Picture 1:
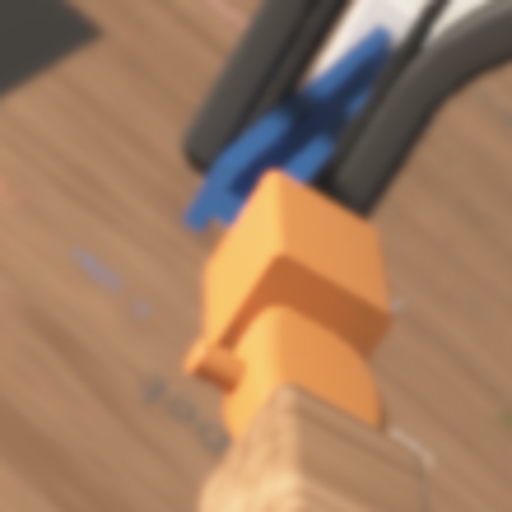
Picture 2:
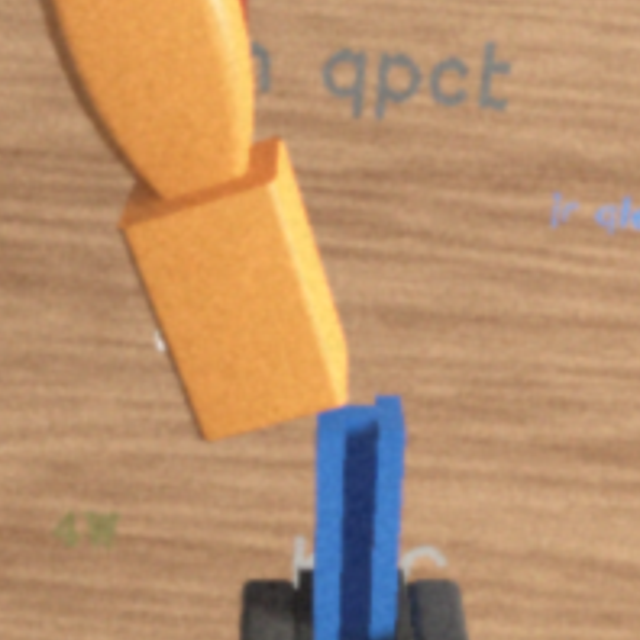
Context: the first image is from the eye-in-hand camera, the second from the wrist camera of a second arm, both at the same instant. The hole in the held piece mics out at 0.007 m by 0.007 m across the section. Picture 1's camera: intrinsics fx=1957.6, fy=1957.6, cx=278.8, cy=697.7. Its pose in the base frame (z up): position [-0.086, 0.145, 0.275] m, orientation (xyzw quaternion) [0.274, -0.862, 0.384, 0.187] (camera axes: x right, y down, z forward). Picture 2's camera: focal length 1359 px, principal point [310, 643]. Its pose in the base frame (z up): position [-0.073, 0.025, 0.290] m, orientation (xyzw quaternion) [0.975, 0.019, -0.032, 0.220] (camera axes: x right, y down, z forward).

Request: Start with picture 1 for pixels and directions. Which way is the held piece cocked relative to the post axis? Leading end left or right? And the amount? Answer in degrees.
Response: 16° left
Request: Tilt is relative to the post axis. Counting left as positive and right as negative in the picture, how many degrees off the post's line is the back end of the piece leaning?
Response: -16°
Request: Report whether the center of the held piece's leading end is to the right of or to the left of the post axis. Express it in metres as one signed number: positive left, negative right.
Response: -0.0058
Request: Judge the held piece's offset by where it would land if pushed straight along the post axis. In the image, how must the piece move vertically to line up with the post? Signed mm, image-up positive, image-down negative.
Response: +2.6 mm
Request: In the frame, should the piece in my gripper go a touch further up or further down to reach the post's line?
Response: up
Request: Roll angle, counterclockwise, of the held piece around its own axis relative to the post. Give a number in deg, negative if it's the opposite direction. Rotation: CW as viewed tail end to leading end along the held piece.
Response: -1
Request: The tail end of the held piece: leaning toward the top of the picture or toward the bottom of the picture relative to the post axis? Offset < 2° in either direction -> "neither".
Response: Down
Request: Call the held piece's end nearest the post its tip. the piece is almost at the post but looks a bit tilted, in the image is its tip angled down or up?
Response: its tip is angled up.
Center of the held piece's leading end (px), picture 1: [293, 252]
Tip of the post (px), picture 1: [231, 211]
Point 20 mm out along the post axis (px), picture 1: [161, 277]
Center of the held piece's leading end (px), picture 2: [275, 393]
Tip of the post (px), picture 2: [360, 412]
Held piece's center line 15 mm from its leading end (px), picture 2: [207, 199]
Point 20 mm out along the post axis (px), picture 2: [369, 137]
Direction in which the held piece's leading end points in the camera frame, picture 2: [0.29, 0.78, 0.56]
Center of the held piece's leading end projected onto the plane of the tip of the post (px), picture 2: [275, 416]
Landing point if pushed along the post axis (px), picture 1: [298, 246]
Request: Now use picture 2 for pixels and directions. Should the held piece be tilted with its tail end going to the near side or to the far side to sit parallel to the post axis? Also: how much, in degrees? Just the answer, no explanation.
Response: 2° to the far side
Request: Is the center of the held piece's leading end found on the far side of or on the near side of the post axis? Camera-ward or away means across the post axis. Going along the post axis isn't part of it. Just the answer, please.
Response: Near side
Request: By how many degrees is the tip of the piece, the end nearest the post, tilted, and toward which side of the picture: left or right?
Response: 18° to the right
